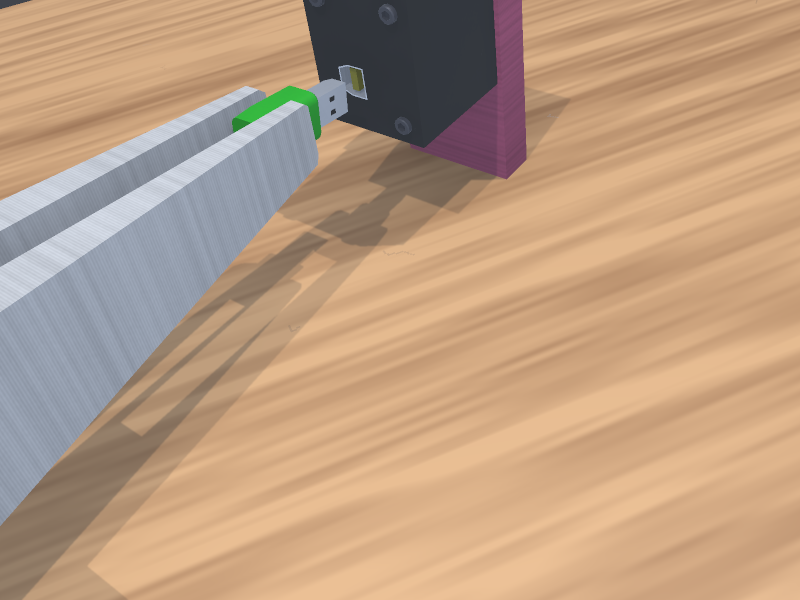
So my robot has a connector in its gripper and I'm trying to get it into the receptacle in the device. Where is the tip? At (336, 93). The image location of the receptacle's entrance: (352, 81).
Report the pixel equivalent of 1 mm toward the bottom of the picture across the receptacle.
3.9

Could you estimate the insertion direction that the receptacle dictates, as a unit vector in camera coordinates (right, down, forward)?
[0.61, -0.60, 0.52]

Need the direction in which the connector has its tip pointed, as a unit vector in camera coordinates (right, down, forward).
[0.61, -0.51, 0.61]

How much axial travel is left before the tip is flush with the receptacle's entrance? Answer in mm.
6.7 mm

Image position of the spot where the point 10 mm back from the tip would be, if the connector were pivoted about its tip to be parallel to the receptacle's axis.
(310, 112)

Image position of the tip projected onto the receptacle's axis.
(336, 93)

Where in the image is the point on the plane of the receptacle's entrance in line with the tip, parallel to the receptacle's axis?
(352, 81)

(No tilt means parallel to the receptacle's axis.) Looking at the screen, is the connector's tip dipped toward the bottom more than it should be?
Yes

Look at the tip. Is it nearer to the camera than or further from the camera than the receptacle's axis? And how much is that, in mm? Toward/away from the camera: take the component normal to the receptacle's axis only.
0.1 mm nearer
